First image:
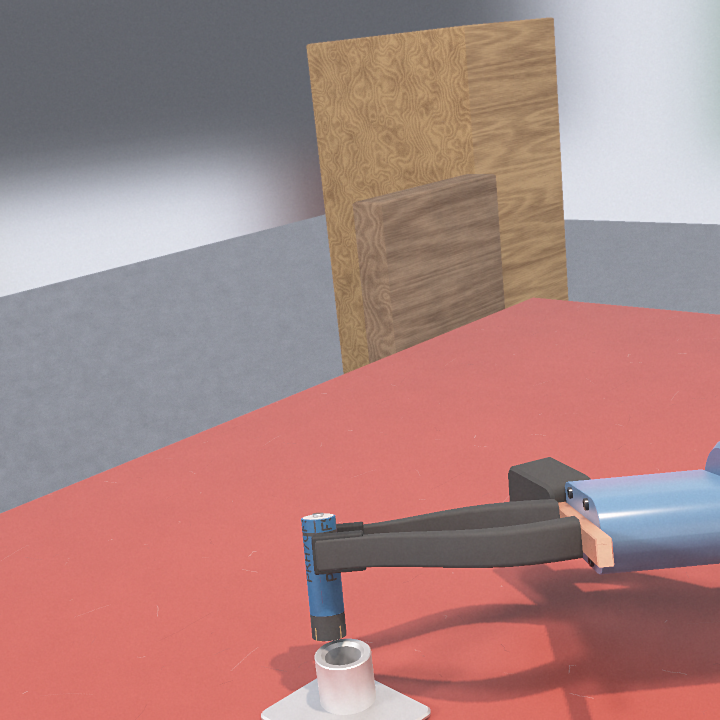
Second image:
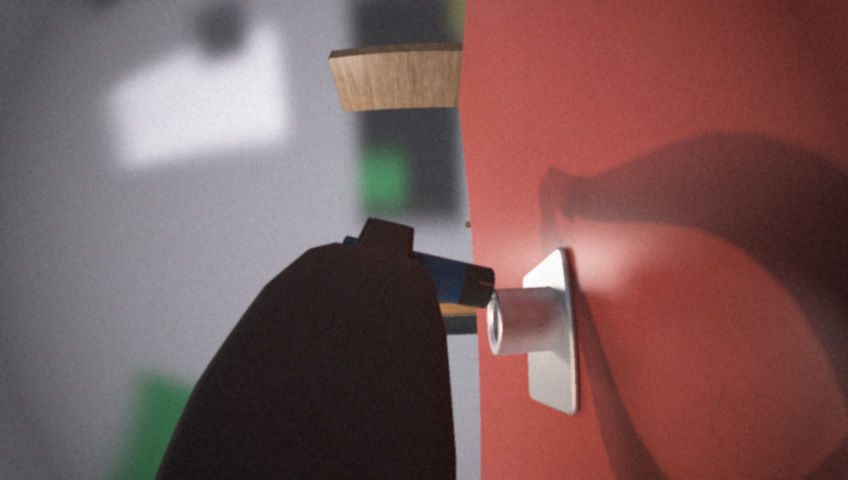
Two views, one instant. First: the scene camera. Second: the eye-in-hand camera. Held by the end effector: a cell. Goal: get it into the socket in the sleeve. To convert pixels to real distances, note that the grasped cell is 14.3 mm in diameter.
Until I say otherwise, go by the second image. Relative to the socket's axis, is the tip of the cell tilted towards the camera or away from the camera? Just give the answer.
away
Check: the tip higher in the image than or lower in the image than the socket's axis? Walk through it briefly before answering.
Tip at (487, 288), socket at (493, 322)
Gap along the axis ≈ 1.9 mm
Pushed straight in, it lands at (493, 288)
Its miss has a component of 33.6 px up in the image
Scale that way ≈ 2.91 px/mm
Offset = 33.6 / 2.91 = 11.5 mm
Answer: higher
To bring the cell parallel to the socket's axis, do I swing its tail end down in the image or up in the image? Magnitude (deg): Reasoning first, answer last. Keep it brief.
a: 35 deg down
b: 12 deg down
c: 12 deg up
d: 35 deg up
Tip at (487, 288)
10 mm back along its center line: (459, 283)
If it were straight, that would be at (458, 289)
The difference has a component of 6.3 px up in the image
At about 2.97 px/mm, that's 6.3 / 2.97 = 2.1 mm
Its tail end leans asin(2.1 / 10) = 12° that way, so its tip points down in the image
Answer: b
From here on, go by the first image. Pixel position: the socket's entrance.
(342, 653)
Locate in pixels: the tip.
(329, 636)
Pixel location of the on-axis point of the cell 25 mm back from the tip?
(323, 576)
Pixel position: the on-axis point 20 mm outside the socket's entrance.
(337, 608)
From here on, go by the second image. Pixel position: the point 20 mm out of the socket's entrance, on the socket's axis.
(435, 324)
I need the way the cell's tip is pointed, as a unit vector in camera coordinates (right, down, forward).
[0.97, 0.22, 0.09]
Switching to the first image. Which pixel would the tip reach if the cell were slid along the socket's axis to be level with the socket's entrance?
(330, 640)
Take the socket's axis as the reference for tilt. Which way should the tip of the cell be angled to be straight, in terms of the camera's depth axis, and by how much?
Away from the camera, 15°
